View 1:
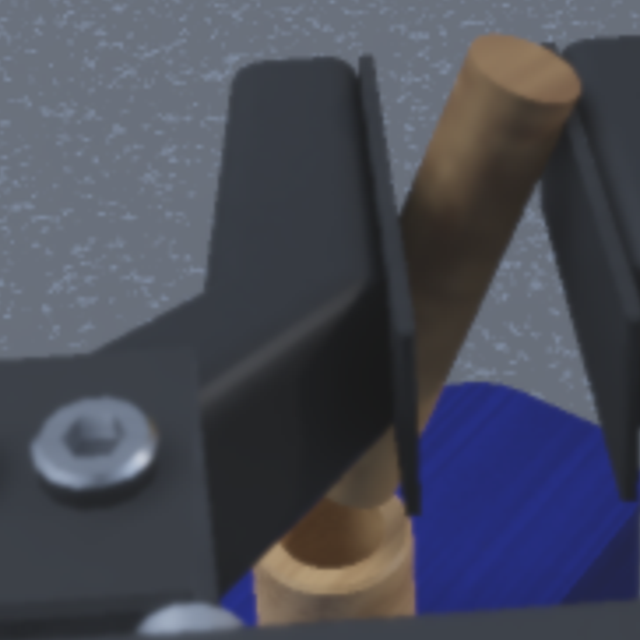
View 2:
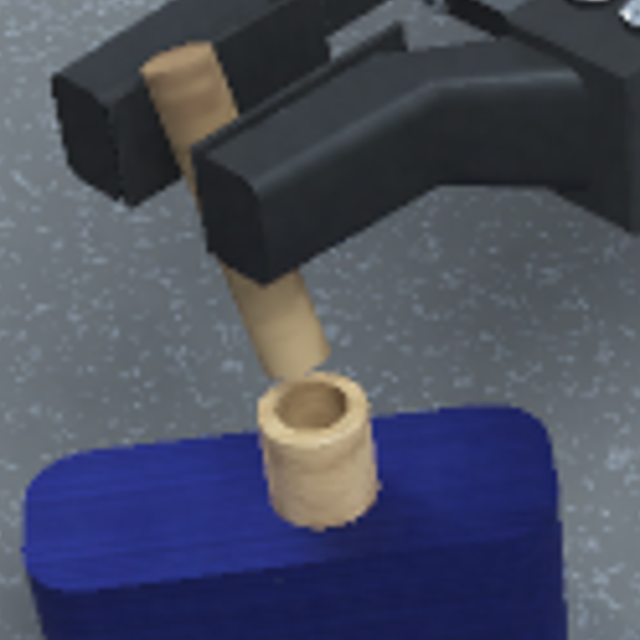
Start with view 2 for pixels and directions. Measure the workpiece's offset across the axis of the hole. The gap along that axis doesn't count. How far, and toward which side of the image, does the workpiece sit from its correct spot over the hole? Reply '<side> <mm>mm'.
left 0.9mm
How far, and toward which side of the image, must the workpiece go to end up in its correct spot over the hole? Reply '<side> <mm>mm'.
right 0.9mm
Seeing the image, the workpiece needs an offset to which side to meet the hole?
The right
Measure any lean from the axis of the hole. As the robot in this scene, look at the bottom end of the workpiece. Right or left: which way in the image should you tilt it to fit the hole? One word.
left
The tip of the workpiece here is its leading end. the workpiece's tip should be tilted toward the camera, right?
no
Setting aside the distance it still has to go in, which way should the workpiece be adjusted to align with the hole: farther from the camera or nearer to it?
Nearer
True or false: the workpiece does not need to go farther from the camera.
True
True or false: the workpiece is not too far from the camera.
False
